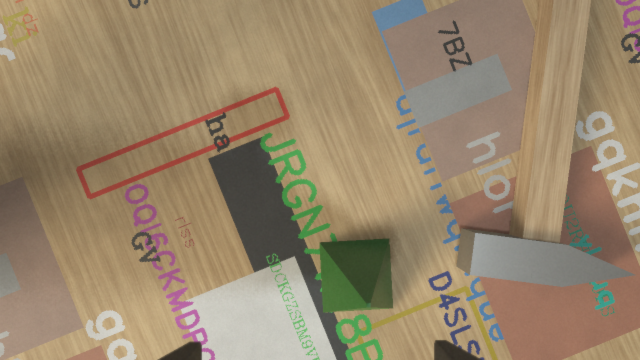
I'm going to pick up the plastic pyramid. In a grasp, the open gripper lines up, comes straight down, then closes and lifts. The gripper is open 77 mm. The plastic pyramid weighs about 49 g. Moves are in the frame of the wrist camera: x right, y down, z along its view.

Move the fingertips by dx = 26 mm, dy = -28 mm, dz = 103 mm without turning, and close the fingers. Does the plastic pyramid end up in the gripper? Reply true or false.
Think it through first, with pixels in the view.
Open fingertips: (296, 236) and (431, 235)
Their height above the table: 44 mm
Way in: clear.
Between the pads: nothing. They close 16 mm to the side of it.
Answer: false

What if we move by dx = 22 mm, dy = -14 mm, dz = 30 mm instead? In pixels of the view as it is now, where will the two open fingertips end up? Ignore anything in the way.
(278, 293) and (470, 292)

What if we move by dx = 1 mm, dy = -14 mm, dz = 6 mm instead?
(208, 311) and (431, 310)

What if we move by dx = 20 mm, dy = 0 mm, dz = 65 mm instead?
(279, 304) and (439, 303)

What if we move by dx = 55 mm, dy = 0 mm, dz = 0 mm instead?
(367, 359) and (599, 358)

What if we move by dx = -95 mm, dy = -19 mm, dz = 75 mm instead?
(54, 260) and (207, 259)

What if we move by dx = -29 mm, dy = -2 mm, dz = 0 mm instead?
(113, 354) and (346, 352)

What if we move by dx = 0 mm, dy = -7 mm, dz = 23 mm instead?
(217, 317) and (418, 316)
